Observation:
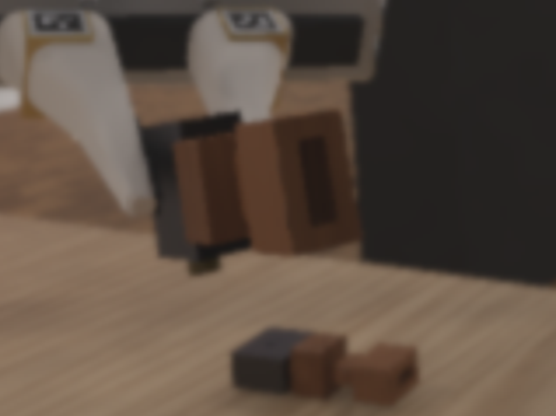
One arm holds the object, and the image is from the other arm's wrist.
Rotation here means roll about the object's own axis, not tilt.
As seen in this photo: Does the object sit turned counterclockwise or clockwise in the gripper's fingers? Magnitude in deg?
counterclockwise, 7°
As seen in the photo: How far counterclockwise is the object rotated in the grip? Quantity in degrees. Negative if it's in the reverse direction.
+7
